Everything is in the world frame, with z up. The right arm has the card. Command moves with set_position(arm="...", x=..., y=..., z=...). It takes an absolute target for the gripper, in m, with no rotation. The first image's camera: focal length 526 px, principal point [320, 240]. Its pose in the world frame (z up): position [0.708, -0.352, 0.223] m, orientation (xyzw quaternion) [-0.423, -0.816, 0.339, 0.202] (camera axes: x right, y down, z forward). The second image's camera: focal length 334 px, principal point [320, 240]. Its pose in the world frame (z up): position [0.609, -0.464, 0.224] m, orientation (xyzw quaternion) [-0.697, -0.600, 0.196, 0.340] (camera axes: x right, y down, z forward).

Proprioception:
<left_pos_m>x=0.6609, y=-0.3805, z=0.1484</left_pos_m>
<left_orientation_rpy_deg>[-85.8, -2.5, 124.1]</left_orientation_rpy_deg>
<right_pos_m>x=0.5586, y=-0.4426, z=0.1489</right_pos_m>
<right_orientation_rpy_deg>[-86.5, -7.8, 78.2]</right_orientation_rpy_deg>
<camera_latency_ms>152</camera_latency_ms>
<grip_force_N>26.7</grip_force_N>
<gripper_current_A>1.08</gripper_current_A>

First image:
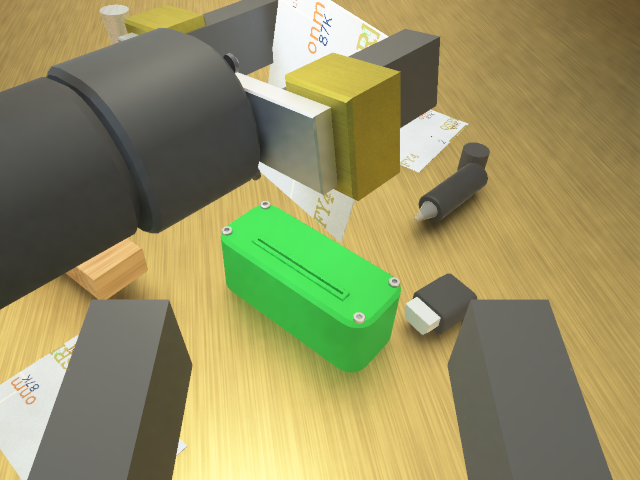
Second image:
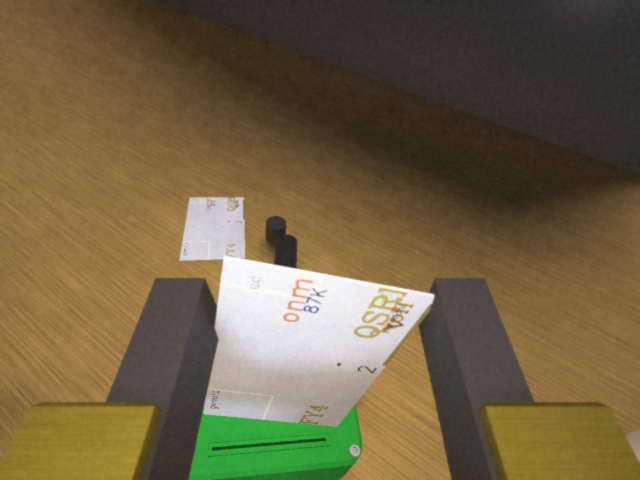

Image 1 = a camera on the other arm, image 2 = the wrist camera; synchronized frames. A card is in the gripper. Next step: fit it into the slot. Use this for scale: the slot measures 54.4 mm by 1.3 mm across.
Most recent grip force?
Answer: 26.7 N
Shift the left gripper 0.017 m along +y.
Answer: set_position(arm="left", x=0.6609, y=-0.3635, z=0.1484)
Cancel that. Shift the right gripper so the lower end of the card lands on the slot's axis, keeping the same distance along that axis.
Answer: set_position(arm="right", x=0.5575, y=-0.4421, z=0.1489)
